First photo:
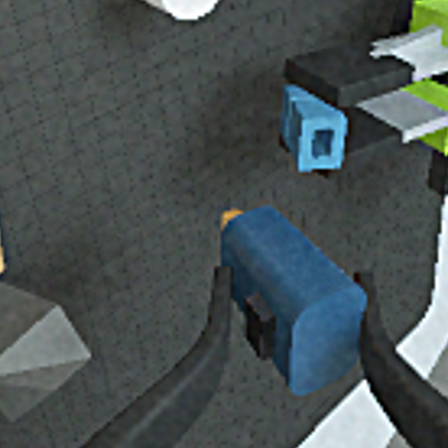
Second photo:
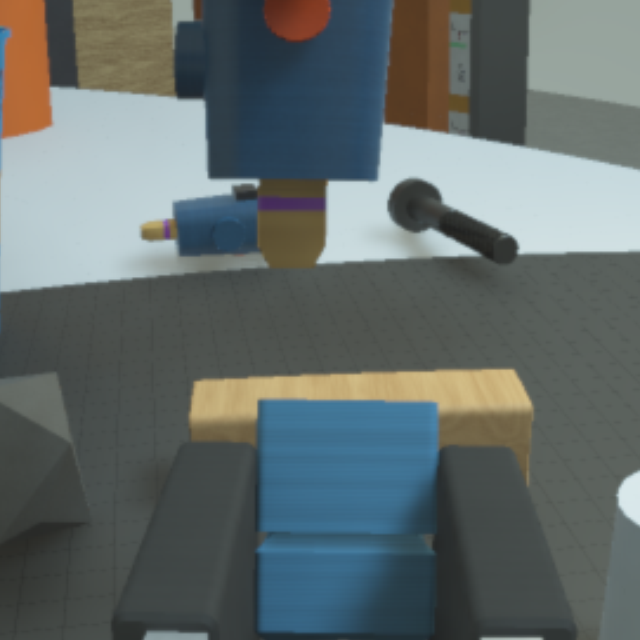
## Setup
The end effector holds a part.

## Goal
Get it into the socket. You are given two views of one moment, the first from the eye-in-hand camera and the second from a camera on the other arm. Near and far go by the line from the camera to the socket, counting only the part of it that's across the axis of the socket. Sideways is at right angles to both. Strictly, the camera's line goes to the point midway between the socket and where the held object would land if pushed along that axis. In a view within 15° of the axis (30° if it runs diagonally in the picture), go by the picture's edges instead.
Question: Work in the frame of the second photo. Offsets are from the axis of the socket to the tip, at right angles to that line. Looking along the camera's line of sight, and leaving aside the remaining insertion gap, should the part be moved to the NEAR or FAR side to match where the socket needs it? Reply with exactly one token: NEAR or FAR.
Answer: NEAR

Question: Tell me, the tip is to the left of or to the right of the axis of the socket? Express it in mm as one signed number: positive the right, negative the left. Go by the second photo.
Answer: -6.7

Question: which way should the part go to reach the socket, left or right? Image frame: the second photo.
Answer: right

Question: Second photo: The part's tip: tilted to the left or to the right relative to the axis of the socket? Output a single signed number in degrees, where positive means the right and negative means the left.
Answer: 0

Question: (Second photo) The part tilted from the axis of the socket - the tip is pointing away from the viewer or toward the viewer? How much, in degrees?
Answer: 17° away

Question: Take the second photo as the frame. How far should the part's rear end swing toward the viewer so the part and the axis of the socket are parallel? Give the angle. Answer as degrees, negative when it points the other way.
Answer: -17
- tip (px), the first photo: [228, 220]
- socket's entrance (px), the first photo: [322, 144]
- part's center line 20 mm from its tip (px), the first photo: [266, 267]
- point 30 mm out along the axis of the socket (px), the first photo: [357, 204]
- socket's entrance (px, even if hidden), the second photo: [347, 407]
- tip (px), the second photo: [291, 267]
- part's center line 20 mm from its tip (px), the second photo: [294, 117]
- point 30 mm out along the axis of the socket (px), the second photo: [352, 127]
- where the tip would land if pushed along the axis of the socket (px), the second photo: [287, 432]
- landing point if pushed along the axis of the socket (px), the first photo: [214, 173]

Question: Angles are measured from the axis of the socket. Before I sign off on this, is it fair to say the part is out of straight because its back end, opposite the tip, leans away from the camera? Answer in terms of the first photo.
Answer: Yes

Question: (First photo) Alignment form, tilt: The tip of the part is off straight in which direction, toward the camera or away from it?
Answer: The tip is off straight by 7° toward the camera.
